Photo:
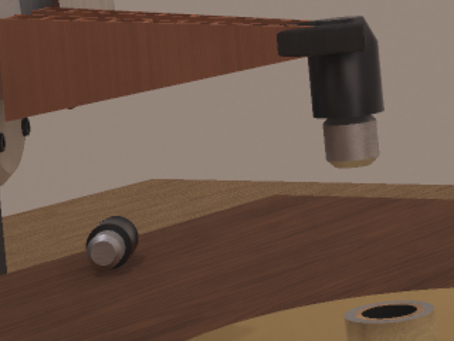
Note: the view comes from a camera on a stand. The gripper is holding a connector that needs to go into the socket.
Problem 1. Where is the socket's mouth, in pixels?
[389, 311]
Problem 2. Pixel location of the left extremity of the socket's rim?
[361, 314]
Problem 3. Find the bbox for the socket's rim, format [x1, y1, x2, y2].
[361, 304, 417, 318]
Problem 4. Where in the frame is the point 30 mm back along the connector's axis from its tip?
[343, 54]
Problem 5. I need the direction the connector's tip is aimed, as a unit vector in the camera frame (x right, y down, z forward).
[0.09, 1.00, 0.02]
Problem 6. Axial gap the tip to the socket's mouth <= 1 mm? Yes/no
no
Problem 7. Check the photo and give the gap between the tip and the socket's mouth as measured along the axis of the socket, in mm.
40.2 mm
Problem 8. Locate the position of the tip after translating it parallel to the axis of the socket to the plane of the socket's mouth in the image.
[367, 313]
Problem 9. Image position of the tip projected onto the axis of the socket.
[375, 163]
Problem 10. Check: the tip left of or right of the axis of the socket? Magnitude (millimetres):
left, 6.0 mm
